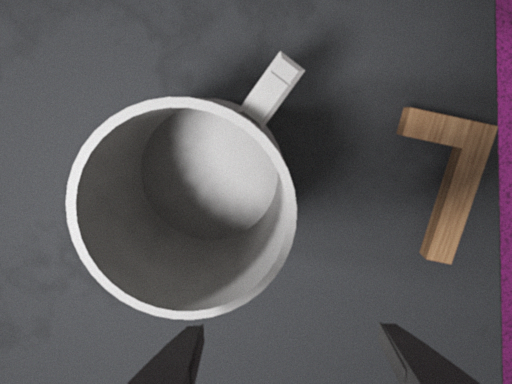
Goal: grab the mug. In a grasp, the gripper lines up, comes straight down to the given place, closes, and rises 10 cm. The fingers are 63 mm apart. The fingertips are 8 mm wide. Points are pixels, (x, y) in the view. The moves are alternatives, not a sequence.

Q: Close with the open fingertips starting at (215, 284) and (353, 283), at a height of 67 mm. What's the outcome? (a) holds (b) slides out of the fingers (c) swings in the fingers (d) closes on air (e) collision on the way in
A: e

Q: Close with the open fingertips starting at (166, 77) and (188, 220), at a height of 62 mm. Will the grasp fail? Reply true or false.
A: false

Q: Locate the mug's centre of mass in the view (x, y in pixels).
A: (207, 177)

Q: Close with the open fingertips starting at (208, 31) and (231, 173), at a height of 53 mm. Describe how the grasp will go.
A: It's held firmly, and lifts cleanly.

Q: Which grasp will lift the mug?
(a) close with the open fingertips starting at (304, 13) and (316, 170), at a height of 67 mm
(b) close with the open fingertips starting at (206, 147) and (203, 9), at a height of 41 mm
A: (b)

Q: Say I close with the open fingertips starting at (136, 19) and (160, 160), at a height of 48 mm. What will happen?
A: It's held firmly, and lifts cleanly.
